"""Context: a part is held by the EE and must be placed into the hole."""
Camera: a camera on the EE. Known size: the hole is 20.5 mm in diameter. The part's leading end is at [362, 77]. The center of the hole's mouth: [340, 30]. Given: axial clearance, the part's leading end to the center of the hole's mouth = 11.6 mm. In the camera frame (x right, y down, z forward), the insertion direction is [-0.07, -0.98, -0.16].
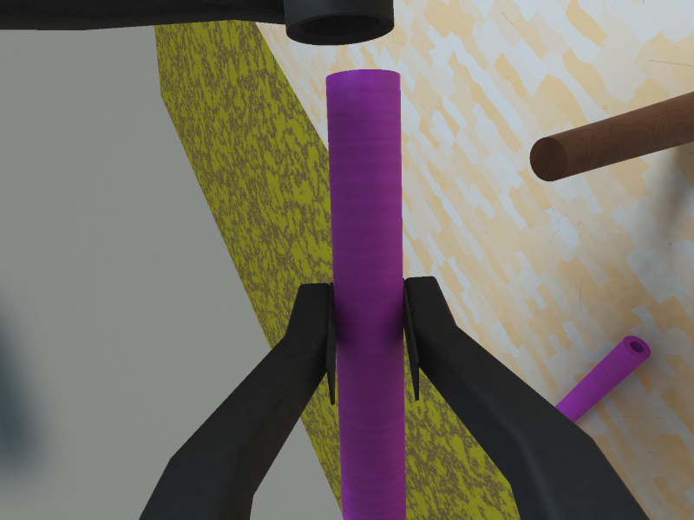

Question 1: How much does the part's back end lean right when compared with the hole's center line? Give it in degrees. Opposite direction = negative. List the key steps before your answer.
Tip at [362, 77]
50 mm back along its center line: [367, 269]
If it were straight, that would be at [374, 268]
The difference has a component of 6.8 px left
At about 3.67 px/mm, that's 6.8 / 3.67 = 1.9 mm
Its back end leans asin(1.9 / 50) = 2° that way, so its tip points right
So: -2
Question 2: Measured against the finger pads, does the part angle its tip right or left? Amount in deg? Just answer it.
2° right
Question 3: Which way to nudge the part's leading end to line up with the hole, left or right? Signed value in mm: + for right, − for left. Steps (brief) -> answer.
Tip at [362, 77], hole at [340, 30]
Gap along the axis ≈ 11.6 mm
Pushed straight in, it lands at [359, 29]
Its miss has a component of 19.7 px right
Scale that way ≈ 3.98 px/mm
Offset = 19.7 / 3.98 = 4.9 mm
So: -4.9
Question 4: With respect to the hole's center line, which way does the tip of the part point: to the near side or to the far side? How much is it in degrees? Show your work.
If it were straight, the part would be seen about 79° from end-on
It's seen about 79° from end-on
Its back end leans 79 - 79 = 0°
So: 0°
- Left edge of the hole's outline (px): [299, 34]
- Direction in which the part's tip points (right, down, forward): [-0.03, -0.99, -0.16]
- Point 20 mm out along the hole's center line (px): [345, 112]
